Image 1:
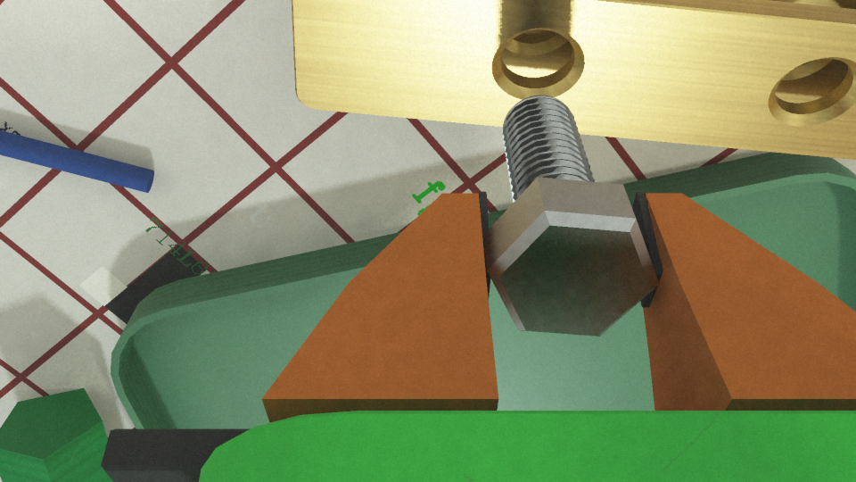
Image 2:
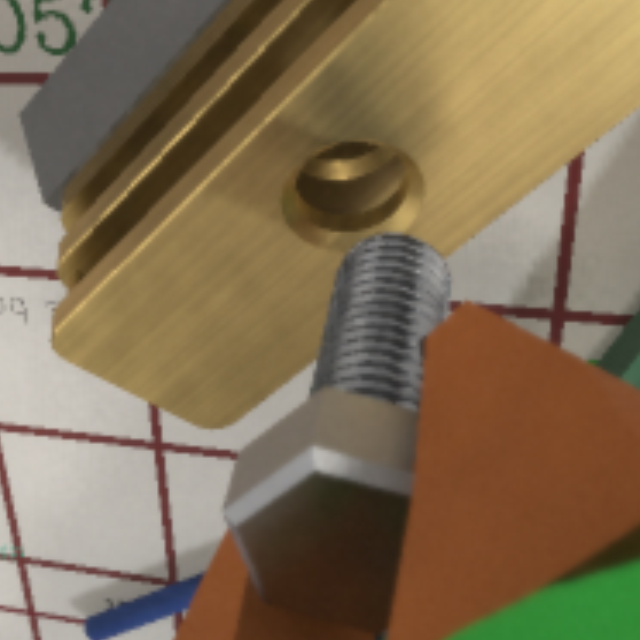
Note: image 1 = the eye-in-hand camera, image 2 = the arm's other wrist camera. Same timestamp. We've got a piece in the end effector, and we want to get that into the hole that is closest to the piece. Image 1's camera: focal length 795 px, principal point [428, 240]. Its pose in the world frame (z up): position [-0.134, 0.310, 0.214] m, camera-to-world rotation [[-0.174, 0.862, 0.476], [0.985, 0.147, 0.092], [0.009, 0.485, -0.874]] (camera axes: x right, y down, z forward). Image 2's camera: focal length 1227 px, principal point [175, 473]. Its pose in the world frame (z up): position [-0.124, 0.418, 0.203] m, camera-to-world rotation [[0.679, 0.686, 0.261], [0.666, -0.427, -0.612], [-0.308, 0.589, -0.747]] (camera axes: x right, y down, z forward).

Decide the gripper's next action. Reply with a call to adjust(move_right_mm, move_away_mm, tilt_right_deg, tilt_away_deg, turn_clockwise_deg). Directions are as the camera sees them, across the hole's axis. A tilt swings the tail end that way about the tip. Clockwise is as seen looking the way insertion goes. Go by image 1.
adjust(1.1, -5.8, -4, 16, 0)
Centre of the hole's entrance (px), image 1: [537, 66]
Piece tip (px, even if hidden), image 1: [537, 126]
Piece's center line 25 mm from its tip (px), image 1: [552, 187]
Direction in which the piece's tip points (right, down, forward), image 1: [0.00, -0.59, 0.81]
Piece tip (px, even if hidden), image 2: [393, 278]
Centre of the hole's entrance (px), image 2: [352, 198]
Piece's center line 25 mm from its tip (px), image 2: [375, 389]
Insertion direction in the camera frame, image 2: [0.00, -0.80, 0.60]
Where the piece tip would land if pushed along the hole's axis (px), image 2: [384, 215]
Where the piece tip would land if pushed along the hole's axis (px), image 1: [534, 86]
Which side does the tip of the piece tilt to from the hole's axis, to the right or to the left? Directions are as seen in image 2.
Right
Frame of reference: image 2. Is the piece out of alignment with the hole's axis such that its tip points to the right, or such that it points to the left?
Right
